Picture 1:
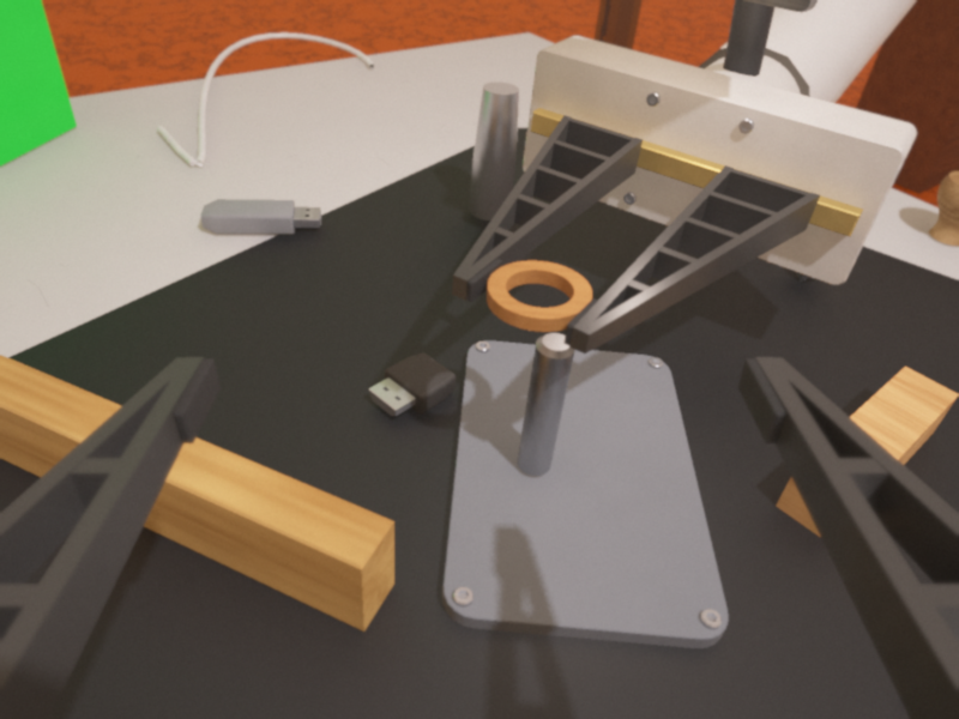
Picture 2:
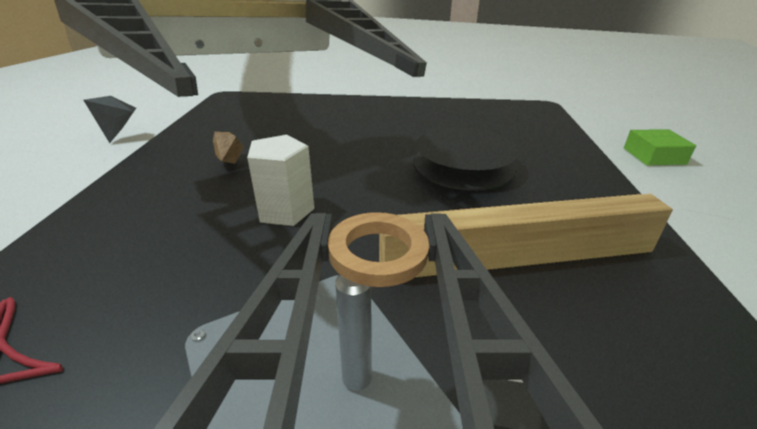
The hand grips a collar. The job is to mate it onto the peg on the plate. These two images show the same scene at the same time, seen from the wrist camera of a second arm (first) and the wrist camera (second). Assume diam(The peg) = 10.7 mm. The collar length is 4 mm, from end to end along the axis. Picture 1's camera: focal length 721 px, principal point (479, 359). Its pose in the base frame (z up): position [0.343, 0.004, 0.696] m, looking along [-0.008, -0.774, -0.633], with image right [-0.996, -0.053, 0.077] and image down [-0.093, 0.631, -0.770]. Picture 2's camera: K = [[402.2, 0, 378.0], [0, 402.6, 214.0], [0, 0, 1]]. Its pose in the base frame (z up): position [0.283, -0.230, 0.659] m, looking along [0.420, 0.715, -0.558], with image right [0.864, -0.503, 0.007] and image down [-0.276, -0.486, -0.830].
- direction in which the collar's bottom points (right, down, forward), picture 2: [-0.03, 0.83, 0.56]
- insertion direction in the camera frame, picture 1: [-0.08, 0.77, 0.63]
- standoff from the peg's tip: 9.7 mm
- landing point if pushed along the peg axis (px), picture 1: (533, 330)
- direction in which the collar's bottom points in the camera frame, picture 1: [-0.06, 0.78, 0.63]
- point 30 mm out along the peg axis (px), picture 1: (574, 245)
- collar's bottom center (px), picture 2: (378, 252)
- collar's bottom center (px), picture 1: (538, 301)

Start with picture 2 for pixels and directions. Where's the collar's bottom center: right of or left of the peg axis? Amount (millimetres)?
7.3 mm right

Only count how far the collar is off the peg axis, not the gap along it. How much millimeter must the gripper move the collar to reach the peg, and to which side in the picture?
7.3 mm to the left
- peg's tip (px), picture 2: (353, 277)
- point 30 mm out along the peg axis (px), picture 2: (349, 189)

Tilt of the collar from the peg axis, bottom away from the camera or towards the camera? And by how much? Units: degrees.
0°
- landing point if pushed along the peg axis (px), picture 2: (378, 278)

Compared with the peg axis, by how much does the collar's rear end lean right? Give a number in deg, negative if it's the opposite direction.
1
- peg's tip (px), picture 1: (556, 341)
